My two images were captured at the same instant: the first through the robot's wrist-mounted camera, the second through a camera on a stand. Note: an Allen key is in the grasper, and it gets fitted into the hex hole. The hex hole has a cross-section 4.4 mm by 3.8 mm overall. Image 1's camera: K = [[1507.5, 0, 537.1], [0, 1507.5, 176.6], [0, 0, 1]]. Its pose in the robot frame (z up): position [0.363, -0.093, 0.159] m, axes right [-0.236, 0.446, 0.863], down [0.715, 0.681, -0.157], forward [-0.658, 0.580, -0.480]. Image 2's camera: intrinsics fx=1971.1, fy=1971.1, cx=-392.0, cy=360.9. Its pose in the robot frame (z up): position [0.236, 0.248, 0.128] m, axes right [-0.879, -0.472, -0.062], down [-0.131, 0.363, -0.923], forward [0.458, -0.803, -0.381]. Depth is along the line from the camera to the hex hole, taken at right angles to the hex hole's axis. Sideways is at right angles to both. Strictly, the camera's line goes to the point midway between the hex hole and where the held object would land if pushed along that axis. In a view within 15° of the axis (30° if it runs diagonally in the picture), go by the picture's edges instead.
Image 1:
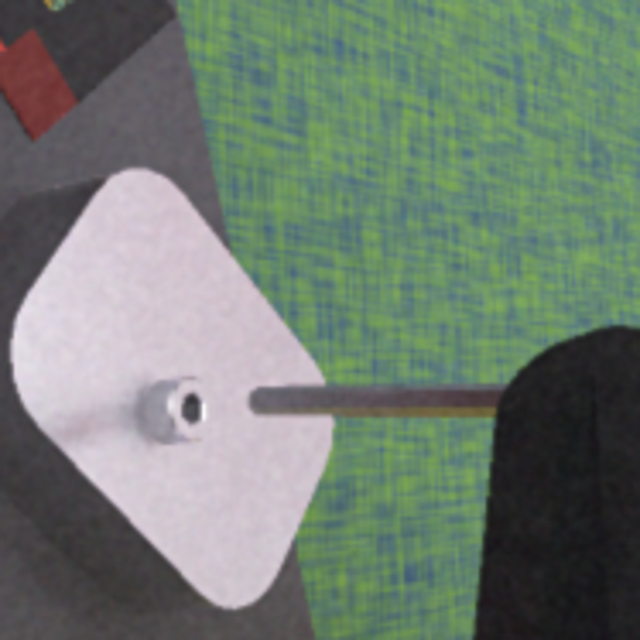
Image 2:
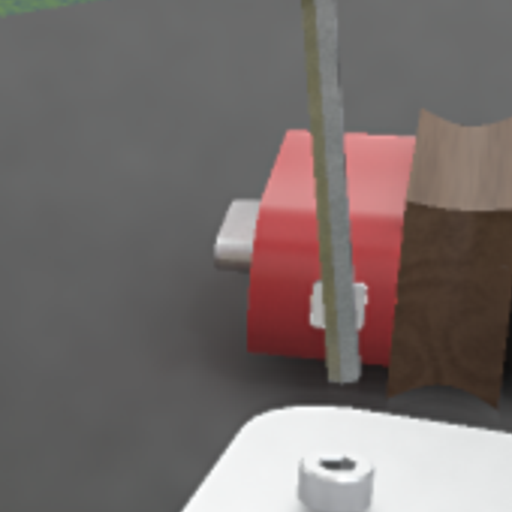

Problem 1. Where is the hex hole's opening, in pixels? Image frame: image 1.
(193, 409)

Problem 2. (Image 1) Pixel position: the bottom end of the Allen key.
(257, 401)

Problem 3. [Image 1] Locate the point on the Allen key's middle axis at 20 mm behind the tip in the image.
(370, 400)

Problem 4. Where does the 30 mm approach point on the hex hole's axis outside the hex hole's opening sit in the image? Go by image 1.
(380, 388)

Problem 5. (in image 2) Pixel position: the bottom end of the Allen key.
(344, 379)

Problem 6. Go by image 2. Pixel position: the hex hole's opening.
(337, 463)

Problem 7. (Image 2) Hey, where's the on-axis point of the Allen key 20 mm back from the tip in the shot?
(333, 213)

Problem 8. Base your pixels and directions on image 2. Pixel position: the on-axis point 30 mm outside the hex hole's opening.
(358, 225)

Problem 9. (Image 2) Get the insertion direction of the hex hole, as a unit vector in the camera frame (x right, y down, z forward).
[0.06, 0.92, 0.38]

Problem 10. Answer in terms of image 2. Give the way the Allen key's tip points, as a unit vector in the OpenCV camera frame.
[0.16, 0.95, 0.26]

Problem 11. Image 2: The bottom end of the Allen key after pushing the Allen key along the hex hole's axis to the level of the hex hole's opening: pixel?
(337, 462)

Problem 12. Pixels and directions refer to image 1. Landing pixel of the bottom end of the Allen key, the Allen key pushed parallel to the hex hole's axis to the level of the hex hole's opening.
(192, 408)

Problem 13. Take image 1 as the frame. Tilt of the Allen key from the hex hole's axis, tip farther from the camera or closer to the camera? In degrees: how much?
8° farther

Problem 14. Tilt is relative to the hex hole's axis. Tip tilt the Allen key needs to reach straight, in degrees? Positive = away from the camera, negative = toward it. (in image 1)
-8°

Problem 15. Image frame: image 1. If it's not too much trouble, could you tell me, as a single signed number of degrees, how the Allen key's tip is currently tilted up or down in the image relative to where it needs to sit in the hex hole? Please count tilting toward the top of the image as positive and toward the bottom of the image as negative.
+4°

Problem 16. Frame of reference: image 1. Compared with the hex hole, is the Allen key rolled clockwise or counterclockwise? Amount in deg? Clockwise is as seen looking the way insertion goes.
Hard to tell from this view: probably between 4° clockwise and 29° counterclockwise. I'd look again from closer, or from another side.
